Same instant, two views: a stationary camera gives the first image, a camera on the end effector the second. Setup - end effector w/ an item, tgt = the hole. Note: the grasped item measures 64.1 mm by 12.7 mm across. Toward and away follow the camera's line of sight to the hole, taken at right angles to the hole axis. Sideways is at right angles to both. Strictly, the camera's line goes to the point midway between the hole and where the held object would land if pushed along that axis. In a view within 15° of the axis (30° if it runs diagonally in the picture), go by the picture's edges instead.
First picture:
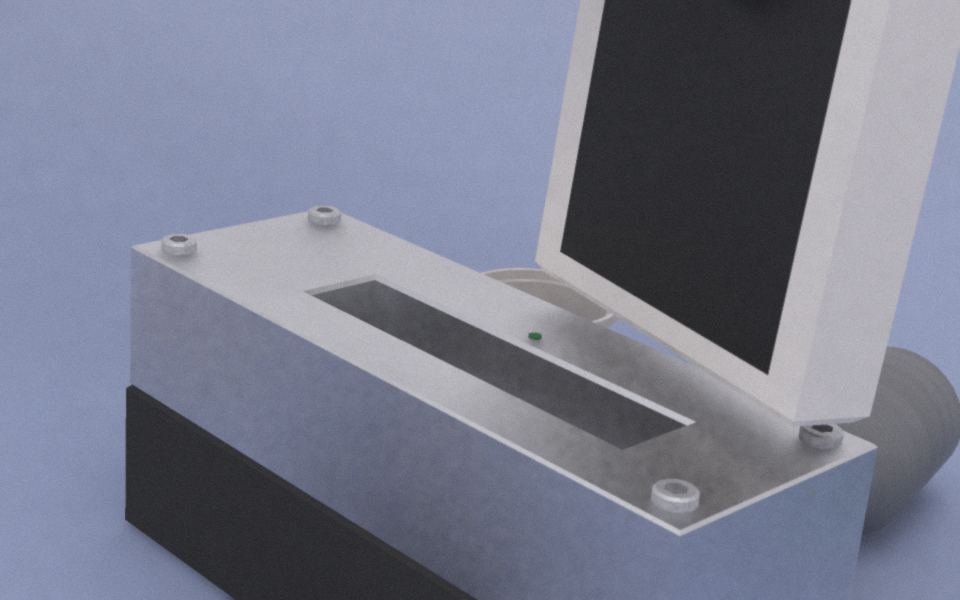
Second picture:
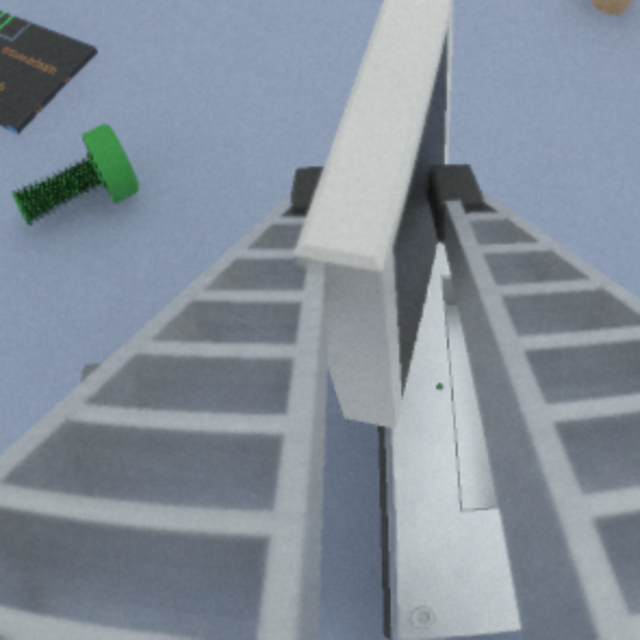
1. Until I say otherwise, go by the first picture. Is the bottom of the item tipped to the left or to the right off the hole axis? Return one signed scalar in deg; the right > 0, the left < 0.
-4
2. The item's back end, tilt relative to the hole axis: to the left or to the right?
Right
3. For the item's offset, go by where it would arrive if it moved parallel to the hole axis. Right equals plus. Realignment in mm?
-28.1 mm
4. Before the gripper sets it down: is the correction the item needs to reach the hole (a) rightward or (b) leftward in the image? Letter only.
b
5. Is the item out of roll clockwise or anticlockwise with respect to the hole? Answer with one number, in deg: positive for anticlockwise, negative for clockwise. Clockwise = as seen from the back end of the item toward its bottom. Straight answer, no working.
-15
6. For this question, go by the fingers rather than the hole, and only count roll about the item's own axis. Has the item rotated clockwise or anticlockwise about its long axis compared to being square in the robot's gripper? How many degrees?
Clockwise, 15 degrees
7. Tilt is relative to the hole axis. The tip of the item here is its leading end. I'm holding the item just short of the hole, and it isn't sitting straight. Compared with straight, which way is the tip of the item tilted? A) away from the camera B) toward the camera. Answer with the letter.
B
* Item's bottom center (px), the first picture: (684, 340)
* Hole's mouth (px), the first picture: (485, 352)
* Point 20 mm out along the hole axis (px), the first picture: (497, 220)
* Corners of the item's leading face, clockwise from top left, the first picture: (545, 272), (598, 272), (852, 422), (793, 426)
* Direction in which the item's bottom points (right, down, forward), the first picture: [-0.16, 0.94, 0.29]
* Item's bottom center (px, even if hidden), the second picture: (399, 310)
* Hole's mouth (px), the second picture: (479, 385)
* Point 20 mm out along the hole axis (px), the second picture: (494, 356)
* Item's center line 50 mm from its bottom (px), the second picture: (393, 202)
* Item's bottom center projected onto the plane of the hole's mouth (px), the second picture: (398, 318)
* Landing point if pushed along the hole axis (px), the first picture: (680, 368)
